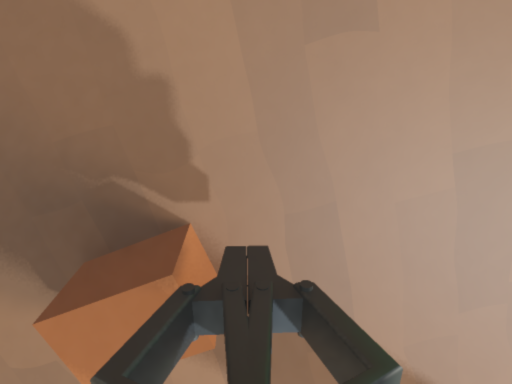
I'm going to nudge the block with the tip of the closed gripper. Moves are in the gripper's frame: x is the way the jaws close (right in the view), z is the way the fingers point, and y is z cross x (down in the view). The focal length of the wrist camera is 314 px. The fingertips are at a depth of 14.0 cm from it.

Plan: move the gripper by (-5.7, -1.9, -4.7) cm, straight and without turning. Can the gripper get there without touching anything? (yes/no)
yes

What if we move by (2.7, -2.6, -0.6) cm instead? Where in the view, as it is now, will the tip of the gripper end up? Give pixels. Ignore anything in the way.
(314, 211)
